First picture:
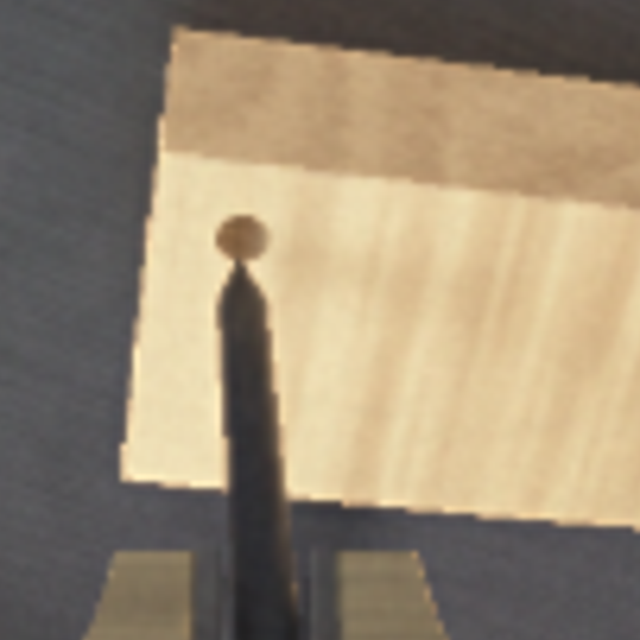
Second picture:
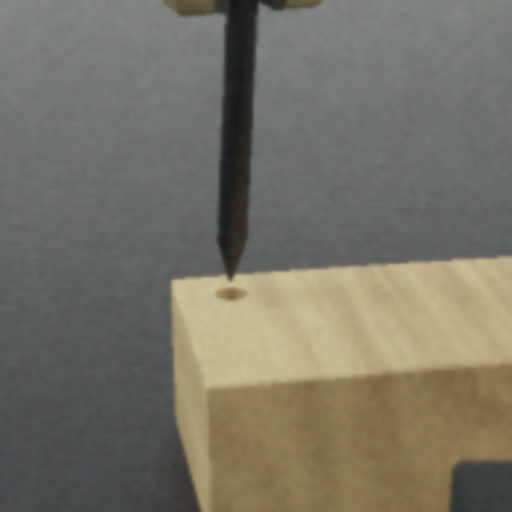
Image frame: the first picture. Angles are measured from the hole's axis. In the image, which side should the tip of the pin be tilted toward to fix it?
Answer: Right
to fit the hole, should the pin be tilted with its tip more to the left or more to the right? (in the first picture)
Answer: right
